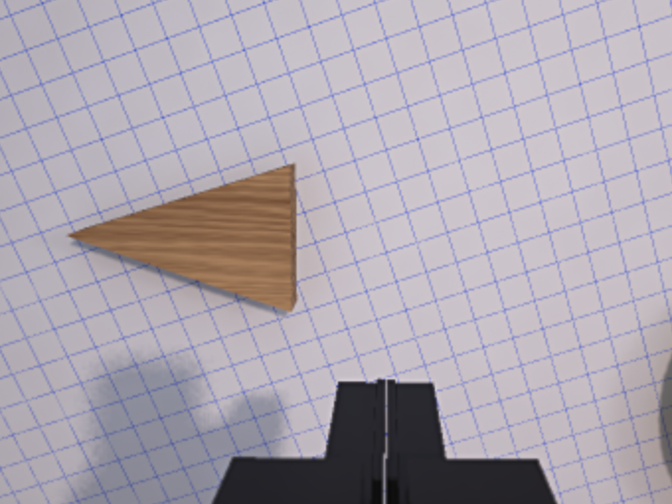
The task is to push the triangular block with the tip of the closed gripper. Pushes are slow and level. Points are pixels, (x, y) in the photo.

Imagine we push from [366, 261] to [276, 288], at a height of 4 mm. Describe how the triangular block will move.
It slides, and turns clockwise by about 15° (seen from above).

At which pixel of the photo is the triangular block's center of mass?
[220, 235]

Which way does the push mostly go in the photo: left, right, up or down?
left
